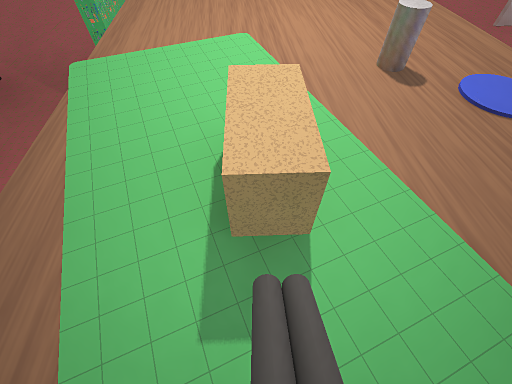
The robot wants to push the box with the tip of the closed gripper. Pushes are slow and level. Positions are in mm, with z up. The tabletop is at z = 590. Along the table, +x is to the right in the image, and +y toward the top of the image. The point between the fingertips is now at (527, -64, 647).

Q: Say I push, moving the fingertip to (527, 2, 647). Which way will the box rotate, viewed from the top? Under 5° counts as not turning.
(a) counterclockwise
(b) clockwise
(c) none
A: c

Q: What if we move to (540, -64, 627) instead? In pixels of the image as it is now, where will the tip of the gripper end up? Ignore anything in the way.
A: (306, 303)

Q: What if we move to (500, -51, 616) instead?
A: (225, 282)

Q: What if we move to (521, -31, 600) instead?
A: (263, 260)

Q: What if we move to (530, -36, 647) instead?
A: (284, 229)
